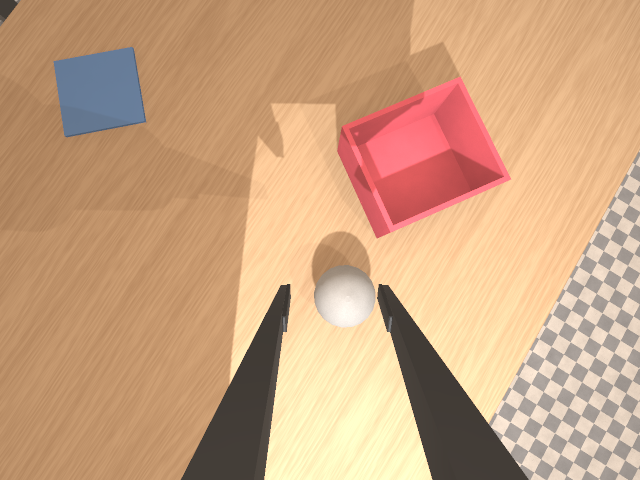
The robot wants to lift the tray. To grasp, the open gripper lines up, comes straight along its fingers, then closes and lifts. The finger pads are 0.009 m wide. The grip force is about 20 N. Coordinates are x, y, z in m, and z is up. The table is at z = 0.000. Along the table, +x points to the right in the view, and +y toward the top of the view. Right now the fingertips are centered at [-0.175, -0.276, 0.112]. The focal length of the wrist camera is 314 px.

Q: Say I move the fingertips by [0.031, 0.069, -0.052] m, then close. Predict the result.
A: The fingers miss it, and close on air.

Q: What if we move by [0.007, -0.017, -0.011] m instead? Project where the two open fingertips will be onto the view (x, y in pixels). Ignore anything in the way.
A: [304, 319] and [386, 319]

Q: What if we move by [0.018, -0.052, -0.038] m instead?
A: [323, 368] and [395, 368]

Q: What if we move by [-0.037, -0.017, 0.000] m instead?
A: [219, 323] and [308, 323]

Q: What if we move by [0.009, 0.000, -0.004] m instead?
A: [307, 290] and [392, 290]
